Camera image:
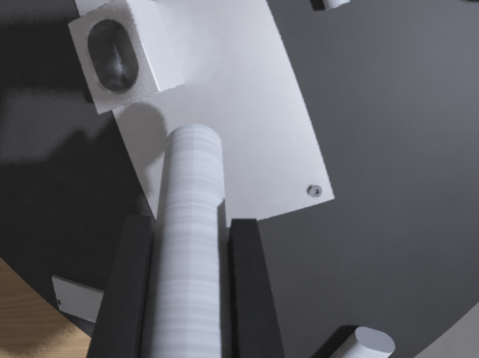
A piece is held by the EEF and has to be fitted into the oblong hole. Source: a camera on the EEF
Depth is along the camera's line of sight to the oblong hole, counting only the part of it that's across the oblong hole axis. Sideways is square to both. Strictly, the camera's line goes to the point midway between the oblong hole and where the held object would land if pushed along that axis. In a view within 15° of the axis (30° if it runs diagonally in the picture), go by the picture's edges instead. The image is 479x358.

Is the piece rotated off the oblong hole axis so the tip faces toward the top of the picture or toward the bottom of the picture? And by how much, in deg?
up, 28°

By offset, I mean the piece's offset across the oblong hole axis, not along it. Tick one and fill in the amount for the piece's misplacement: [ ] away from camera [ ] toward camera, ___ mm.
Toward camera, 18.1 mm

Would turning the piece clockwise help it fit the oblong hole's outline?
No.

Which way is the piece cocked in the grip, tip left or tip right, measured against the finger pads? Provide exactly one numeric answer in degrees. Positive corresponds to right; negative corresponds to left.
0

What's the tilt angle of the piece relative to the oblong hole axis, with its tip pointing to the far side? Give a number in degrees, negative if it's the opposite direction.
4

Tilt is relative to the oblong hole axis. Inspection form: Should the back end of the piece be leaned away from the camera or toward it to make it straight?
The back end should be leaned 4° away from the camera.

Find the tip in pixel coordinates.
(193, 158)

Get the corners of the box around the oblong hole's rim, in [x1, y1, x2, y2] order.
[85, 19, 136, 91]

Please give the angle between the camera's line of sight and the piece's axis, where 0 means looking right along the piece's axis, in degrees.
42°

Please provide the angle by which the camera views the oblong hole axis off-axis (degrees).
30°

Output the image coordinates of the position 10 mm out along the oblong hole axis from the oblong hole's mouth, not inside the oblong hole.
(92, 56)

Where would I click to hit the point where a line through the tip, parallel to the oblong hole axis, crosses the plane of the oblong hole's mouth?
(205, 145)

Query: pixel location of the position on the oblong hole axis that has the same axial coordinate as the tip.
(87, 56)
